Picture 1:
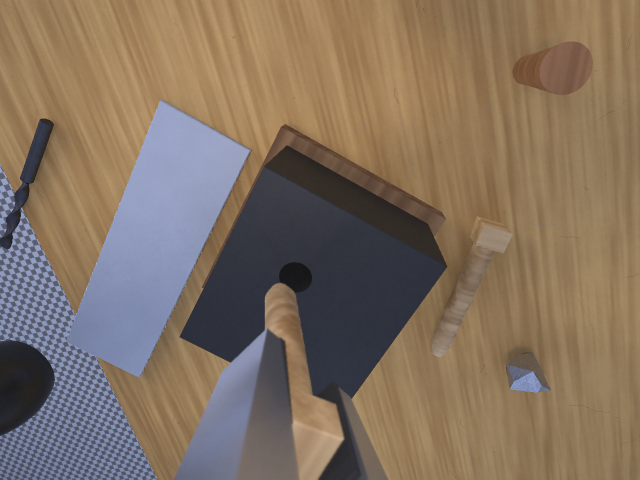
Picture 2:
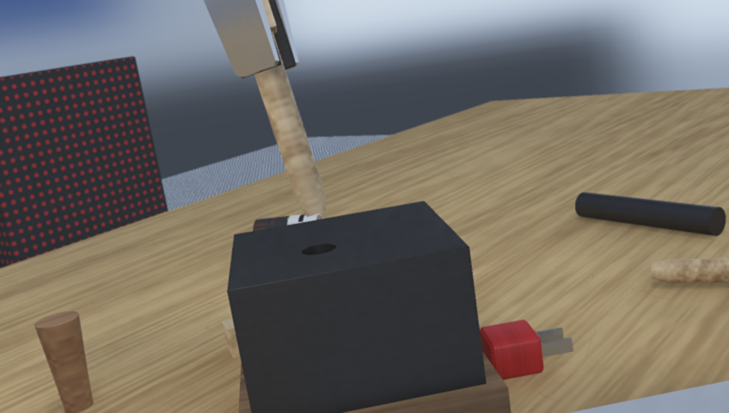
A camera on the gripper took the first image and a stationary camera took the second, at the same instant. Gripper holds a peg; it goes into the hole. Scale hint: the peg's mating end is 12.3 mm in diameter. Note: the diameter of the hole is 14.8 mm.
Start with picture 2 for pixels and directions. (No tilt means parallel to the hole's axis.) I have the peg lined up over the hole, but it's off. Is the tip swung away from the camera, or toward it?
Toward the camera.
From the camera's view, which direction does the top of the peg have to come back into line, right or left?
Right
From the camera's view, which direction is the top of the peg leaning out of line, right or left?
Left
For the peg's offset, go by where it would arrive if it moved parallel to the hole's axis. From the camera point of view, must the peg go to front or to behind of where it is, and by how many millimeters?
To behind, 3.9 mm
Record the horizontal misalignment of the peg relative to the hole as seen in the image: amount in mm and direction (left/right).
1.4 mm right
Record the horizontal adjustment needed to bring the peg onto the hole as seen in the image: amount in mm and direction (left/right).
1.4 mm left
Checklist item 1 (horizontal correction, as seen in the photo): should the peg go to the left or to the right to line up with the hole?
Left
